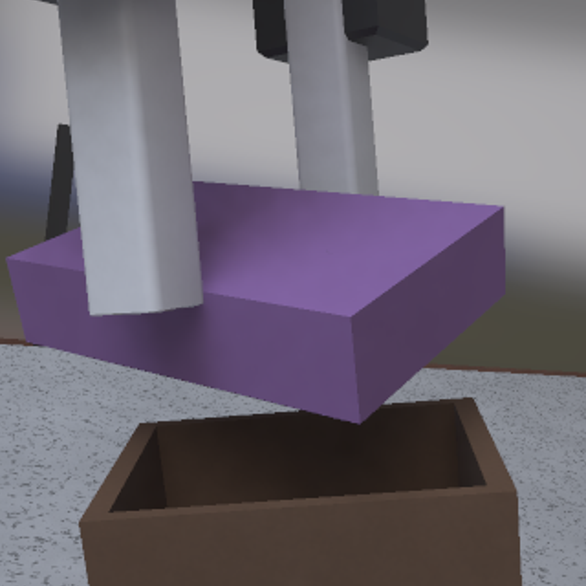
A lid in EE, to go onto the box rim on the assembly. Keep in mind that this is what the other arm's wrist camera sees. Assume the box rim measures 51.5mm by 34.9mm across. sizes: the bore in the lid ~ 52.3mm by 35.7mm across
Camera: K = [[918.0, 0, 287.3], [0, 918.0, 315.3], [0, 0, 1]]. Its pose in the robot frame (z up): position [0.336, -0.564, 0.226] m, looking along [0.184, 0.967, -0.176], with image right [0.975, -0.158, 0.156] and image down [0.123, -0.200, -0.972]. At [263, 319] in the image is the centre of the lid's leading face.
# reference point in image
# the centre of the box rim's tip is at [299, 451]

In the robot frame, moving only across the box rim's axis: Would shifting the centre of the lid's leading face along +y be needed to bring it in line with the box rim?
No
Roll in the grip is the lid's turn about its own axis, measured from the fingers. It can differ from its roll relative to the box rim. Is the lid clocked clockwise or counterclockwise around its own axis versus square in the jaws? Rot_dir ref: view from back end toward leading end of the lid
Clockwise
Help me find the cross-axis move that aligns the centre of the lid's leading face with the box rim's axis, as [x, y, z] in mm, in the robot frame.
[1.9, -9.5, 0.5]
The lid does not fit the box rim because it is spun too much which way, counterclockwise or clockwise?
clockwise
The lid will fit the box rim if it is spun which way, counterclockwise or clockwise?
counterclockwise
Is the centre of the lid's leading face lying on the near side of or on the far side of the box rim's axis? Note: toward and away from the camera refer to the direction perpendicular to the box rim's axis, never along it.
Far side
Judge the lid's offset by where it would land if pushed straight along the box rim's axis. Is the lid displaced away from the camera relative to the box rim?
Yes
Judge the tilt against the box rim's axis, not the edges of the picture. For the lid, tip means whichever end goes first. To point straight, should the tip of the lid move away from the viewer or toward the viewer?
toward
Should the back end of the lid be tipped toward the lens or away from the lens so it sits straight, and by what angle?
Away from the lens, 10°
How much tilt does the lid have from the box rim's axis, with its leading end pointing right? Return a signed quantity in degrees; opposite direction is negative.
1
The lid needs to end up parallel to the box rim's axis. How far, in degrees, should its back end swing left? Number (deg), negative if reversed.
-1
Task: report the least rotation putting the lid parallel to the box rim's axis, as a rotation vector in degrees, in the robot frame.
[-10, 2, -3]
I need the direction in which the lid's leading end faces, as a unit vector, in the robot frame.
[0.29, 0.18, -0.94]
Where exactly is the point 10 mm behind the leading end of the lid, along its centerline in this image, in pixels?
[254, 253]
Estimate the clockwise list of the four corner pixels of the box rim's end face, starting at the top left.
[139, 423], [472, 397], [517, 491], [78, 522]
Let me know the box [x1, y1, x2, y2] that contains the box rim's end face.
[78, 397, 517, 522]
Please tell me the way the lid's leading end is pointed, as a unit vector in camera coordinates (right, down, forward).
[0.11, 0.91, 0.39]
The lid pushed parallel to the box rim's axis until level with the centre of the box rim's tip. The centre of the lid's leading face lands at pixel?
[275, 431]
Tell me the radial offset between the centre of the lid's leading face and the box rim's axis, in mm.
10
